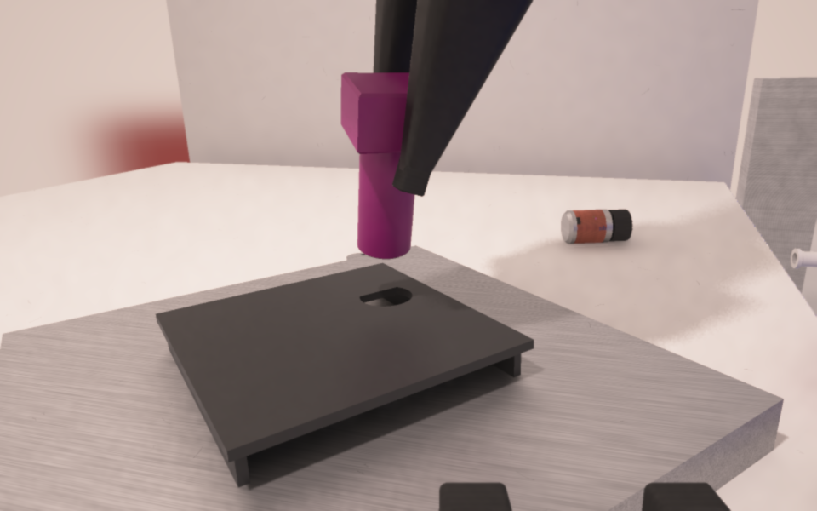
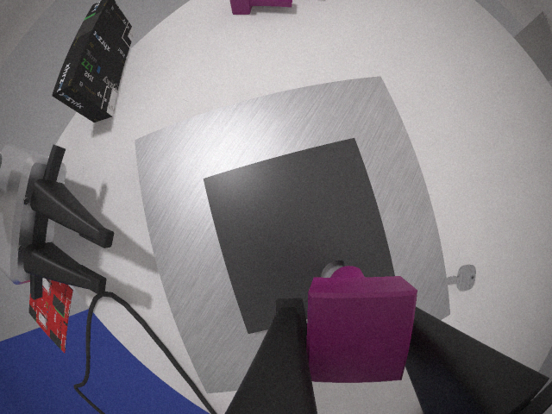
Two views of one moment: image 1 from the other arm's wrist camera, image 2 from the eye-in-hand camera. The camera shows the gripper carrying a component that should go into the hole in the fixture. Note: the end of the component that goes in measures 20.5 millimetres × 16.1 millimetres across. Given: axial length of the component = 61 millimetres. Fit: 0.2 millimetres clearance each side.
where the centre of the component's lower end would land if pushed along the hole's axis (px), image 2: (337, 277)
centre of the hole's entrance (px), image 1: (386, 296)
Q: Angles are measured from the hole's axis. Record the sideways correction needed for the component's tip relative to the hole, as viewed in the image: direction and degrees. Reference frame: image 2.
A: Left, 13.7°
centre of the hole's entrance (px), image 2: (337, 277)
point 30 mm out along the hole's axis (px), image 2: (354, 289)
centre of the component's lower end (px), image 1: (383, 246)
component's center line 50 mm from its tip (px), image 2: (356, 326)
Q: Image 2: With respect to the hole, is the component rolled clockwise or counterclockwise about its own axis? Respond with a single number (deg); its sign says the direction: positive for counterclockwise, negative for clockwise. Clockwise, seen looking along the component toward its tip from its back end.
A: -16.0
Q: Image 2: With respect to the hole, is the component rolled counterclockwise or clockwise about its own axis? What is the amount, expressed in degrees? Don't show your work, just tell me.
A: clockwise, 16.0°
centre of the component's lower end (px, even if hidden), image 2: (348, 285)
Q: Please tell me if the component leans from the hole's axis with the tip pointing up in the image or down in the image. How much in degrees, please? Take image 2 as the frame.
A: up, 1.7°
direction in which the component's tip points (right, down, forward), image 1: [-0.07, 0.86, 0.51]
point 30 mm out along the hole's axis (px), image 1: (382, 221)
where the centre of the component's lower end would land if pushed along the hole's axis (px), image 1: (386, 296)
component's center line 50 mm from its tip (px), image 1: (390, 116)
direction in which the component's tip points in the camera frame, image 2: [0.24, 0.06, 0.97]
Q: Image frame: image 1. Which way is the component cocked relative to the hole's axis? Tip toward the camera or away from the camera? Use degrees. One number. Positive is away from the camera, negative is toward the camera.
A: 13.0
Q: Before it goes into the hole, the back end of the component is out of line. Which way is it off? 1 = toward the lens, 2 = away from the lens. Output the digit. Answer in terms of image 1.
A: 1
